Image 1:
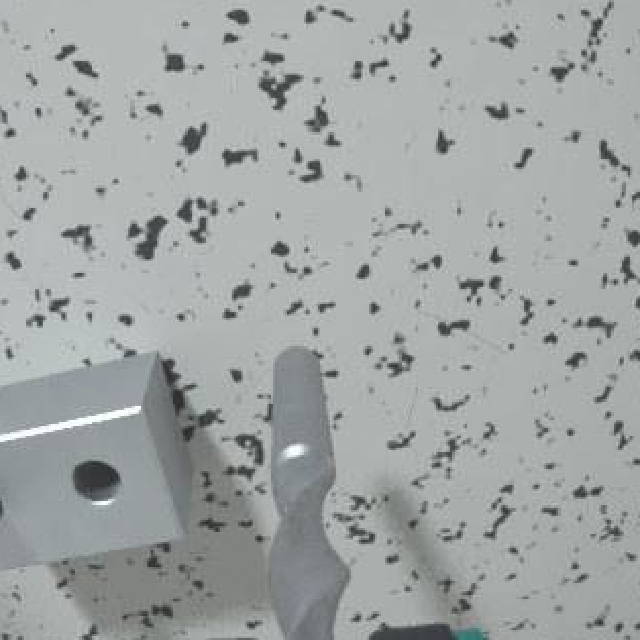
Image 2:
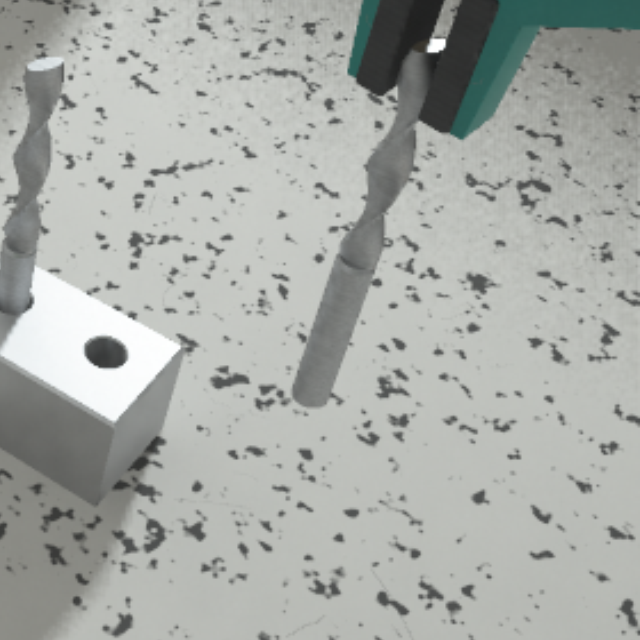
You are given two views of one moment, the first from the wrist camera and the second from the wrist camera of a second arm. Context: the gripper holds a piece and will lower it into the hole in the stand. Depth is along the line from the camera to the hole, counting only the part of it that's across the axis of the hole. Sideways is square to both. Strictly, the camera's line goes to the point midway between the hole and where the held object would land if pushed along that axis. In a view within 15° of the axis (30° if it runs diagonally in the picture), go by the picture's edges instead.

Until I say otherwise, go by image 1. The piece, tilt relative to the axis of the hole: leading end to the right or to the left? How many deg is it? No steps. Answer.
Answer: 3° right
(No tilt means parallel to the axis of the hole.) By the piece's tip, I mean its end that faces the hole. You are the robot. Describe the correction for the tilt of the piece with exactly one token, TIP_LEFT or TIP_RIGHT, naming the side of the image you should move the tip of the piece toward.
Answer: TIP_LEFT
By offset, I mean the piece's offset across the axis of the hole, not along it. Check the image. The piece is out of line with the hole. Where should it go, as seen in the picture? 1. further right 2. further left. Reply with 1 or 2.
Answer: 2
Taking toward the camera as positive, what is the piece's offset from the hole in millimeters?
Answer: 30.1 mm
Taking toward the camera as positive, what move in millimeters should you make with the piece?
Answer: -30.1 mm
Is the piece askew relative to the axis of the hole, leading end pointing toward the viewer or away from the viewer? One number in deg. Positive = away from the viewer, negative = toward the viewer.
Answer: 1
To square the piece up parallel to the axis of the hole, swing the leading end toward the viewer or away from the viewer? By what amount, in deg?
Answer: 1° toward
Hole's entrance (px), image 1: (96, 483)
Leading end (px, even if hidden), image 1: (297, 367)
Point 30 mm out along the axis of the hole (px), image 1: (65, 580)
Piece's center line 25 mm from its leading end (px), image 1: (300, 427)
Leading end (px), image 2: (308, 397)
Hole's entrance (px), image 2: (106, 352)
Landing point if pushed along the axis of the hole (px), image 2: (305, 404)
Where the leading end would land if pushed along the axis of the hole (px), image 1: (296, 362)
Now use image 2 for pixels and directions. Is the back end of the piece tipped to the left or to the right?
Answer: left
